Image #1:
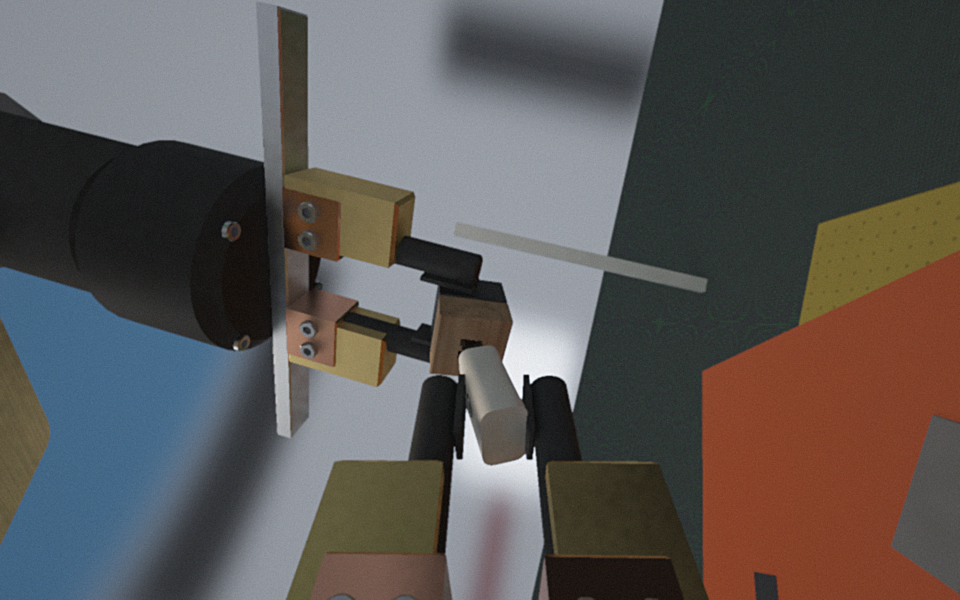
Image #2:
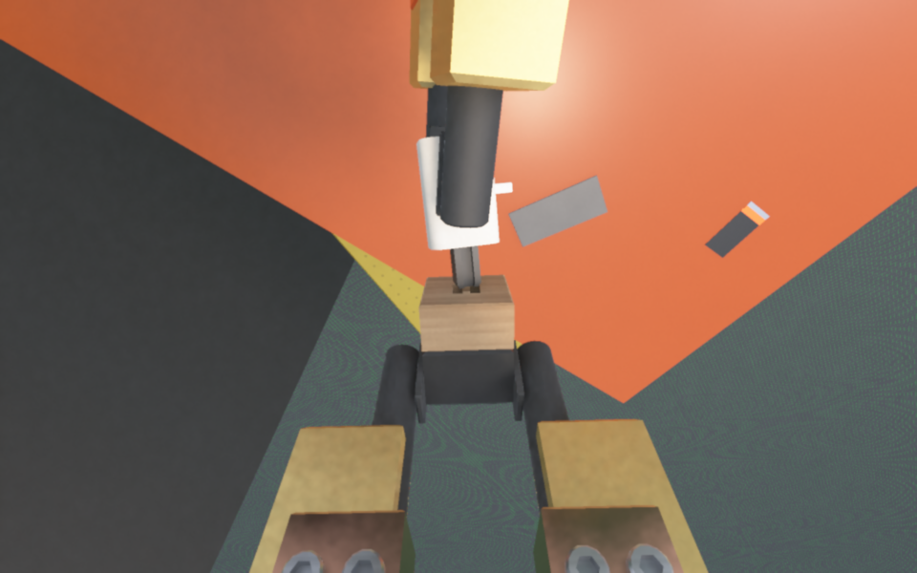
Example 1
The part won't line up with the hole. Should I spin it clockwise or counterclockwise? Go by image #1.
Spin it 13° clockwise.
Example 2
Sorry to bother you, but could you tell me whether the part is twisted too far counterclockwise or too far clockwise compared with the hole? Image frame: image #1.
Counterclockwise
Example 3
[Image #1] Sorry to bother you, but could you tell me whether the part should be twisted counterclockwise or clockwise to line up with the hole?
Clockwise
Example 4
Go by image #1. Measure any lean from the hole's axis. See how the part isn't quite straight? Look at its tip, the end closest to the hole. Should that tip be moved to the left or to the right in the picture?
Right
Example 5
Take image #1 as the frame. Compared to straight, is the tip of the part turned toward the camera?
No
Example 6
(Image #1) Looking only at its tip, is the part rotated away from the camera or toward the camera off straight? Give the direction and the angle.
Away from the camera, 2°
